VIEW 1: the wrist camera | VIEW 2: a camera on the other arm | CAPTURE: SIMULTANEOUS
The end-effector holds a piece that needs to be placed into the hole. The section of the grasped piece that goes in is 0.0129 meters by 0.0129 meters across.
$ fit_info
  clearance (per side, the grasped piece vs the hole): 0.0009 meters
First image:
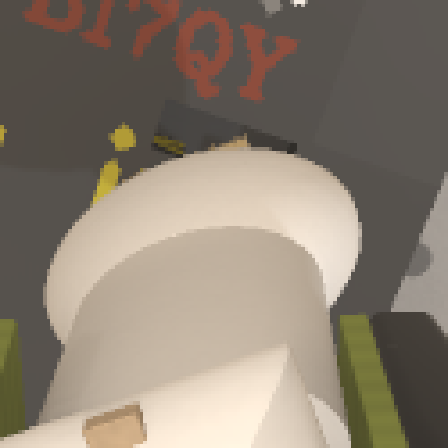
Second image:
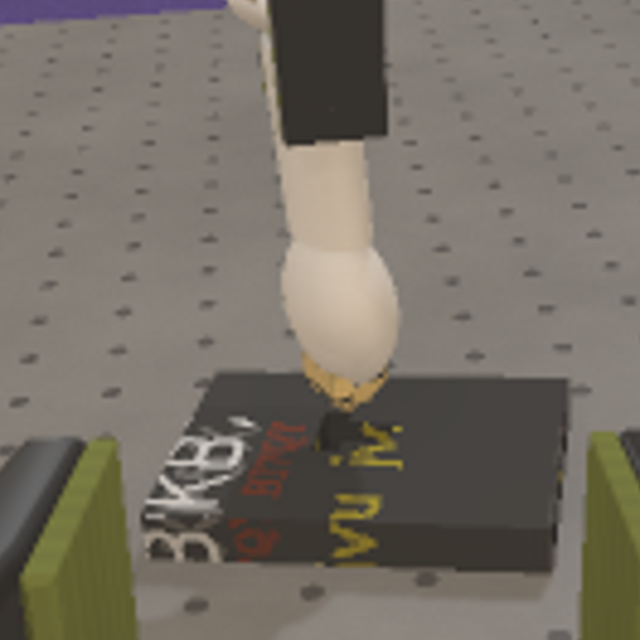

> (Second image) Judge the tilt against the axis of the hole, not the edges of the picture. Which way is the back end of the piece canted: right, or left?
It's canted left.
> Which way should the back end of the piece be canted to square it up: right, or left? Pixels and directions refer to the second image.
It should be canted right.
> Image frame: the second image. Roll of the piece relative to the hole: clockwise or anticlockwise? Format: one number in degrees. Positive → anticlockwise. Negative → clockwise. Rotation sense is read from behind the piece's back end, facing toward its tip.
+39.1
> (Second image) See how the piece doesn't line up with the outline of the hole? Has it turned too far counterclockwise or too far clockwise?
counterclockwise
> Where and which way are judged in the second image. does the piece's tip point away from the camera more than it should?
yes
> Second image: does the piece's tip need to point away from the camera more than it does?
no
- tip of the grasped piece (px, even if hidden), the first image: (208, 206)
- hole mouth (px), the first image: (210, 186)
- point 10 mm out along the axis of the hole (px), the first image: (210, 212)
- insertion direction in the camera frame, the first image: [-0.05, -0.42, 0.91]
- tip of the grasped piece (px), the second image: (353, 402)
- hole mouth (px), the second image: (354, 432)
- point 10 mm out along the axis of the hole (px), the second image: (350, 387)
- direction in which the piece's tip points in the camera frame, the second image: [0.07, 0.79, 0.61]
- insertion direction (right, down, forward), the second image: [0.04, 0.81, 0.59]
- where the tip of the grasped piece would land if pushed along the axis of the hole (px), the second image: (356, 432)
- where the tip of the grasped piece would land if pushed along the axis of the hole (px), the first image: (208, 189)
